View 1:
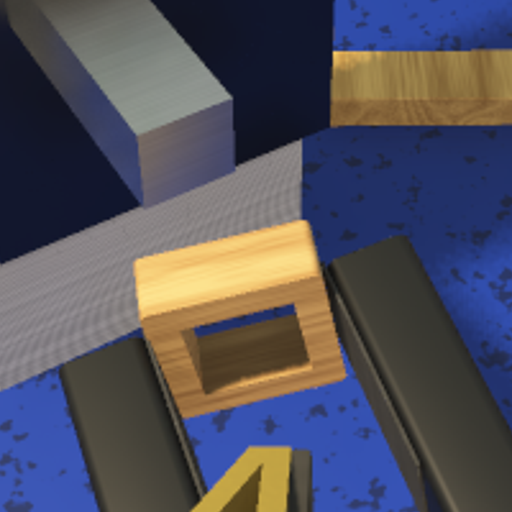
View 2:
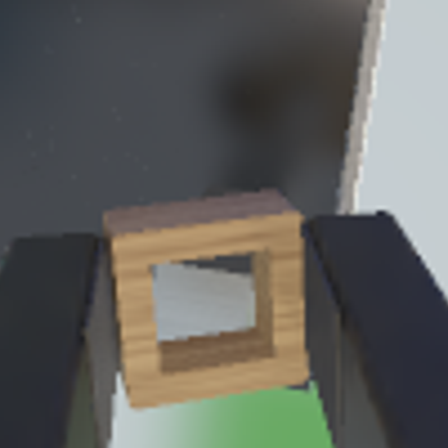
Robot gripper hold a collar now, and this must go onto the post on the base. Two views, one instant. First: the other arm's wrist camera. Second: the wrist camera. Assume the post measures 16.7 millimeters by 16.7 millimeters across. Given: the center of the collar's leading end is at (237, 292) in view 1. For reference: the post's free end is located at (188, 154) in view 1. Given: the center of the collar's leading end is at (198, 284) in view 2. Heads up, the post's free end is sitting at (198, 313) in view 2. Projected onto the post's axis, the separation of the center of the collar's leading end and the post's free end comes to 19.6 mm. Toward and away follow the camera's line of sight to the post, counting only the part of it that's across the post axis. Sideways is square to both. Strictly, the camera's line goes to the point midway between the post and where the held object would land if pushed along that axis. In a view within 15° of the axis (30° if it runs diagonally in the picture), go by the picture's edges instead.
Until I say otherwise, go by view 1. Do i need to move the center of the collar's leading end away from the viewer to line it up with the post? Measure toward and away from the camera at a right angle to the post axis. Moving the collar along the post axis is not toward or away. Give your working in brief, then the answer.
View 1: leading end at (237, 292), post at (188, 154)
View 2: leading end at (198, 284), post at (198, 313)
Let g be the gap along the axis, d the offset away from view 1's camera, and s the offset to the right in view 1
s ≈ -7.0 mm
In view 1 it looks 21.9 mm out along the axis: 0.77 g + 0.64 d + 0.01 s = 21.9
In view 2 it looks -4.1 mm out along the axis: 0.39 g - 0.69 d + 0.61 s = -4.1
Solving: g = 19.6 mm, d = 10.8 mm
=> no
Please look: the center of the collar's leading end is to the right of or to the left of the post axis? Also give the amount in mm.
7.0 mm left
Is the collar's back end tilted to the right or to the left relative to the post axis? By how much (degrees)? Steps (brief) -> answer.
Leading end at (237, 292)
10 mm back along its center line: (246, 342)
If it were straight, that would be at (270, 335)
The difference has a component of 22.7 px to the left
At about 6.57 px/mm, that's 22.7 / 6.57 = 3.5 mm
Its back end leans asin(3.5 / 10) = 20° that way, so its leading end points to the right
=> 20° left
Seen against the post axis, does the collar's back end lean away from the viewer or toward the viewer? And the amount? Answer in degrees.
9° toward
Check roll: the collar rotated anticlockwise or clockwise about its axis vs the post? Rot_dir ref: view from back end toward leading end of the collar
anticlockwise
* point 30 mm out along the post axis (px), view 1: (285, 278)
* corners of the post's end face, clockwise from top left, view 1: (136, 135), (232, 97), (235, 171), (144, 209)
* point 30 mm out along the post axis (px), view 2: (161, 383)
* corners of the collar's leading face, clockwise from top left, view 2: (101, 210), (281, 188), (288, 351), (118, 377)
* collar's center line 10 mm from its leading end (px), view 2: (212, 308)
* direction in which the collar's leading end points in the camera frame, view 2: [-0.24, -0.36, 0.90]
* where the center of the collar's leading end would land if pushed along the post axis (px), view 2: (219, 246)
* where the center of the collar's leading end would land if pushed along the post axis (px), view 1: (179, 214)
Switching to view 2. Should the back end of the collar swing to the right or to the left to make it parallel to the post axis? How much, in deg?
21° left
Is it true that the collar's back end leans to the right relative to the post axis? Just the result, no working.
yes
